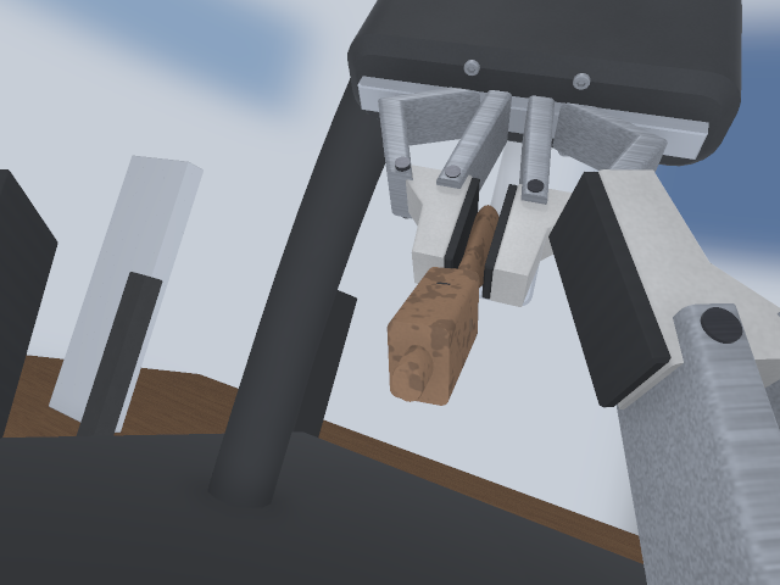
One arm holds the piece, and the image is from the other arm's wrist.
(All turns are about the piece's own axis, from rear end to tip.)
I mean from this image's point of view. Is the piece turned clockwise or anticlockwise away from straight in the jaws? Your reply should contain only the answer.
anticlockwise
